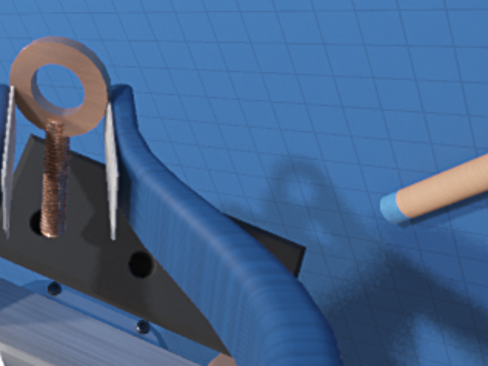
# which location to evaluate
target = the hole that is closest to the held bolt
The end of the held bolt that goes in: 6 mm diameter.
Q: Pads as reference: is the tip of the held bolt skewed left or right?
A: Left

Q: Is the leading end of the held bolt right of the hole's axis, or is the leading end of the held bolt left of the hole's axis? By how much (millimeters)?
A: Right, 2 mm

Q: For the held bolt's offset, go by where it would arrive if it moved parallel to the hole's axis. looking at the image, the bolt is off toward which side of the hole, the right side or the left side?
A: the right side

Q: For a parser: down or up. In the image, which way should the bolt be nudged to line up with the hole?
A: up

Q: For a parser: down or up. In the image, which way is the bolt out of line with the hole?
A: down

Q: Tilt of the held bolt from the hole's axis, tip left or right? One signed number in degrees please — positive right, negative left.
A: -1.2

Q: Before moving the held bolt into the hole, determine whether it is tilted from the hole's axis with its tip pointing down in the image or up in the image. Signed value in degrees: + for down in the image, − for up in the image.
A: +45.2

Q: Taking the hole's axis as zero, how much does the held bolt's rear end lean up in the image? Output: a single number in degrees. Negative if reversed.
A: +45.2

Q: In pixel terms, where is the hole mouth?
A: (43, 222)

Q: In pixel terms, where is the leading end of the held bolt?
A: (53, 229)

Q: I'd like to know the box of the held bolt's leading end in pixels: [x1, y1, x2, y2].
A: [41, 222, 64, 237]

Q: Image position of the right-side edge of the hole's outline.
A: (55, 222)

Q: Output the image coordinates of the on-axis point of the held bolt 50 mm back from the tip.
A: (62, 44)

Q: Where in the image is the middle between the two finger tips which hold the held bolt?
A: (60, 108)

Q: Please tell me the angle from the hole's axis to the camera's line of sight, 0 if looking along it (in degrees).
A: 6.0°

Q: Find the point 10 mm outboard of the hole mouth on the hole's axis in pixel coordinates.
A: (43, 218)

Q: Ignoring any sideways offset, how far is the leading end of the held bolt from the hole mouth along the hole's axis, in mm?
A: Unclear when looking along the axis: about 4 to 27 mm. A side view would help.

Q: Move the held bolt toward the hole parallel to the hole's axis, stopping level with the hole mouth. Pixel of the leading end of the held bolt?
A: (51, 236)

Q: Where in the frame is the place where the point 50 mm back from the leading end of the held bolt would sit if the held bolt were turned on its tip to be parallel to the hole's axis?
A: (59, 202)
